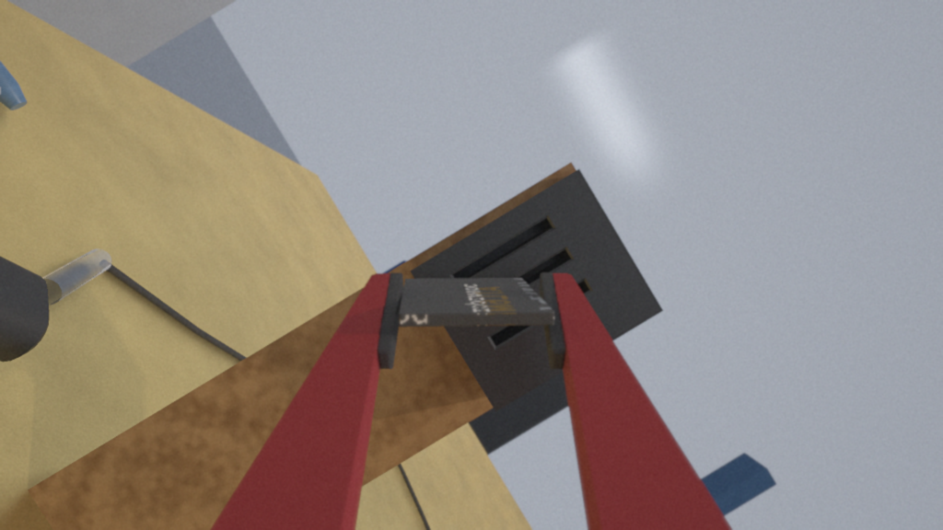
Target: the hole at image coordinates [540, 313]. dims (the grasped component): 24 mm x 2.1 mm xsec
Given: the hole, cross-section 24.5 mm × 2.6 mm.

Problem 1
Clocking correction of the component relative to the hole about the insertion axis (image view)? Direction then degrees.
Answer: CCW 31.1 deg
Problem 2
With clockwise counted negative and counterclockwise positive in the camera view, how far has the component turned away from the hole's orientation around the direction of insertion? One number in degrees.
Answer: -31.1°
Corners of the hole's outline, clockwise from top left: [490, 337], [584, 280], [590, 290], [496, 347]
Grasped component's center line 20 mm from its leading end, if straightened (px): [464, 290]
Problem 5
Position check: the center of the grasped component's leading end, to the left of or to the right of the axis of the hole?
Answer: Left
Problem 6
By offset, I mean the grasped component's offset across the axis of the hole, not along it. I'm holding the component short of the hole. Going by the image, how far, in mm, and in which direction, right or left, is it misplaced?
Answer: 17 mm, left
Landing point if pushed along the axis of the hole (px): [463, 280]
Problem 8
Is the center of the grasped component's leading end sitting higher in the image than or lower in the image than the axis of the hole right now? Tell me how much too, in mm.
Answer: 7 mm higher
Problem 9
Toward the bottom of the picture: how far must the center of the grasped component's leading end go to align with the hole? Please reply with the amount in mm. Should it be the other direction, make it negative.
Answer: 7
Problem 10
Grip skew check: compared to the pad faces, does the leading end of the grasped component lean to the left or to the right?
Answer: Left
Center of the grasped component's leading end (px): [463, 283]
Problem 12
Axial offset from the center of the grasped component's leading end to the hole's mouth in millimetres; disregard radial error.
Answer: Hard to tell when looking along the axis: probably 3 to 17 mm. A side view would settle it.
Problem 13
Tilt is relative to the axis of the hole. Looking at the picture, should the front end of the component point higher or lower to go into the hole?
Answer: lower
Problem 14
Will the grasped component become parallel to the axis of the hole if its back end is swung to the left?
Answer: Yes
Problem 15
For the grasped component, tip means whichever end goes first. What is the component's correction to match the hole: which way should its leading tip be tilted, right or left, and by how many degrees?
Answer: Right, 3.4 degrees
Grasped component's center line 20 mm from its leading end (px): [471, 303]
